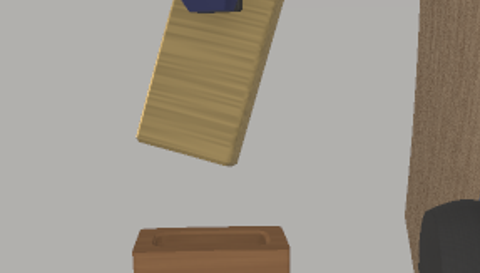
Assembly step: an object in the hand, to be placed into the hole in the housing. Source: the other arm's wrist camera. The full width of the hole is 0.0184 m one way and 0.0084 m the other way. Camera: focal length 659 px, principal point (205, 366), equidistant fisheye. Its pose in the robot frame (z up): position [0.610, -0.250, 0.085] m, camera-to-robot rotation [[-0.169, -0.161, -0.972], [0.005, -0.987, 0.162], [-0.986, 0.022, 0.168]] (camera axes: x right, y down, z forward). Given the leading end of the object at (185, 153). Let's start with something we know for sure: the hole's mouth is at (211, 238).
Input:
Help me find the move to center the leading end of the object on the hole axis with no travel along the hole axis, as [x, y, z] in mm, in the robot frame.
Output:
[-0.4, -0.1, -3.8]

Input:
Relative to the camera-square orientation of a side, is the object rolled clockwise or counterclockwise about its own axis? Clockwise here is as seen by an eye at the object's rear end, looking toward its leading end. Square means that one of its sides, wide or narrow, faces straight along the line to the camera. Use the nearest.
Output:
Clockwise

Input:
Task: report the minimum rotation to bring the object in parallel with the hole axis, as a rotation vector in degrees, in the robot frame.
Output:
[12, -10, -7]

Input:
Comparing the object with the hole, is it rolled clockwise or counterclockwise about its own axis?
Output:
Clockwise

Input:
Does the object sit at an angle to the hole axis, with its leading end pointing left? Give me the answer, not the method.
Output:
Yes

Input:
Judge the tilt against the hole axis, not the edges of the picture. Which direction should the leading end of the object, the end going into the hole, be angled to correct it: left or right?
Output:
right

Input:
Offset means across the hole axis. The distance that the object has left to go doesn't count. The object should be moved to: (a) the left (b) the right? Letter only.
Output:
b

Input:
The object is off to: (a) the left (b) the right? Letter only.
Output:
a

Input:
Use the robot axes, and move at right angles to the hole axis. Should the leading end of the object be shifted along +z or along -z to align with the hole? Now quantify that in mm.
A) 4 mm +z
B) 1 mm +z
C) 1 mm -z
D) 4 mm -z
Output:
D

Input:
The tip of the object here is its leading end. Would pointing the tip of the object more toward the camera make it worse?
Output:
Yes

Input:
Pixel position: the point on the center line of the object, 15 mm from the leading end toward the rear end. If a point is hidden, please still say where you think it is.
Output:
(210, 63)

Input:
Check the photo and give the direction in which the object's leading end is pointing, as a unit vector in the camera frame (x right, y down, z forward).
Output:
[-0.26, 0.90, 0.36]

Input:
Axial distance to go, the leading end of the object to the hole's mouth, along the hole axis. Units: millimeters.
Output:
14 mm

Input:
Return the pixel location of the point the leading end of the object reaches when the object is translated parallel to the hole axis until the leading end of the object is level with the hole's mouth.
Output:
(188, 238)

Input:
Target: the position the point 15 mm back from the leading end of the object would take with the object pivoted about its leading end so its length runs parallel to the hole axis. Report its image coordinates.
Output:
(182, 60)

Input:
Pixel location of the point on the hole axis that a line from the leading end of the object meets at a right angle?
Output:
(209, 153)
